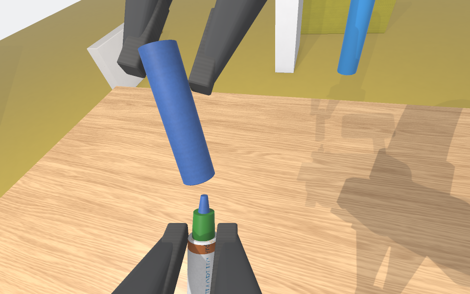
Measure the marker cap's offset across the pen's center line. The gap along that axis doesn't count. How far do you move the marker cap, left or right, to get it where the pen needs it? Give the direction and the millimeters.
2 mm right

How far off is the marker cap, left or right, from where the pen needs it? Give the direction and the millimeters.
2 mm left

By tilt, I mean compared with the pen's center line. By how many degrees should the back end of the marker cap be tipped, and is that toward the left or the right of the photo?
17°, toward the right.

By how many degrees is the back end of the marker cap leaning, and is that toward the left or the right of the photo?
17°, toward the left.

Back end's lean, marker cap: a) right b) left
b

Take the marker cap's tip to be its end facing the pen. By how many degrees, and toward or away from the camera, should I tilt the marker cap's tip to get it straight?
8 degrees, toward the camera.

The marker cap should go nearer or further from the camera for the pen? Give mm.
Nearer, 5 mm.

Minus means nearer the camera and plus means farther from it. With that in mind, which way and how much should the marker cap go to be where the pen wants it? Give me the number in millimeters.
-5 mm
